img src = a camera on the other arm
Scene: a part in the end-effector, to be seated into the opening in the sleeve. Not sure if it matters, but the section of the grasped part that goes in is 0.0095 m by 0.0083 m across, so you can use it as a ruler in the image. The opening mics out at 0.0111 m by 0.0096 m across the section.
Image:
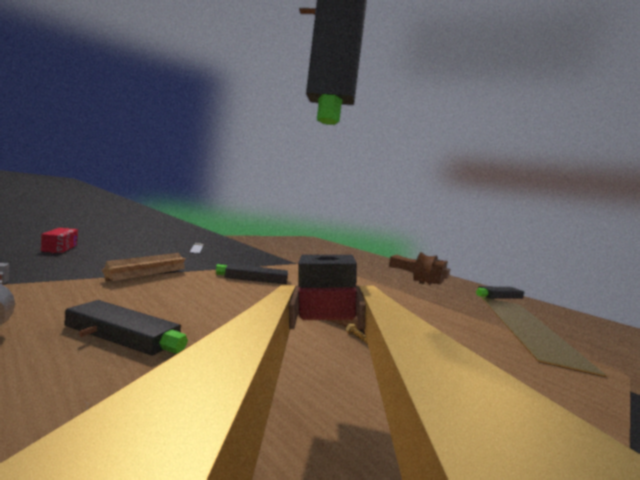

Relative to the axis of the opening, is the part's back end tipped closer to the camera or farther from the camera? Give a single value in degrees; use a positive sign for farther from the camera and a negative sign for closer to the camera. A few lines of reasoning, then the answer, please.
Tip at (327, 121)
30 mm back along its center line: (336, 45)
If it were straight, that would be at (327, 41)
The difference has a component of 3.2 px farther from the camera
At about 1.24 px/mm, that's 3.2 / 1.24 = 2.6 mm
Its back end leans asin(2.6 / 30) = 5° that way, so its tip points closer to the camera
=> 5
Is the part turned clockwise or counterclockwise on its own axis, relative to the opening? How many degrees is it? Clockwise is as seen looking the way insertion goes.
clockwise, 9°
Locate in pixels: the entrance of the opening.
(327, 258)
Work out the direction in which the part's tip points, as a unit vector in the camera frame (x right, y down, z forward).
[-0.12, 0.99, 0.03]
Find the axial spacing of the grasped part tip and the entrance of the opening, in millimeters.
56.2 mm
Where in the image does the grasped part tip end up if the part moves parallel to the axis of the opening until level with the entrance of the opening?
(327, 260)
